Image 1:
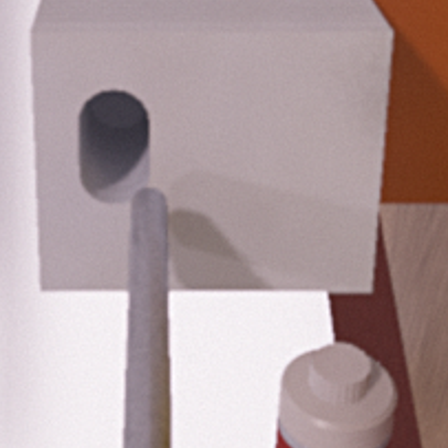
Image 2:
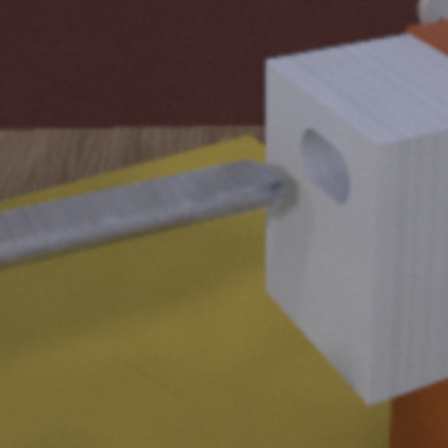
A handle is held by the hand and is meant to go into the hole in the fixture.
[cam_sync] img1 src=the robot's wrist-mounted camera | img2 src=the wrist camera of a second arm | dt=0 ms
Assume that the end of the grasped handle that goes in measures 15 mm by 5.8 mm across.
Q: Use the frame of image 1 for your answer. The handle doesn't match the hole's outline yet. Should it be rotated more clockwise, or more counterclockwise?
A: It should be rotated more counterclockwise.
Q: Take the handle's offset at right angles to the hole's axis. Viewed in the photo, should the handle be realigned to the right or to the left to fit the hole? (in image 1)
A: Left
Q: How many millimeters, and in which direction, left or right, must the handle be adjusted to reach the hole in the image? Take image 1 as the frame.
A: 6.0 mm, left
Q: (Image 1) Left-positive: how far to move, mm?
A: 6.0 mm
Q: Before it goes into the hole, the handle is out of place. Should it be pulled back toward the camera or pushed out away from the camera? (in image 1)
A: Pulled back
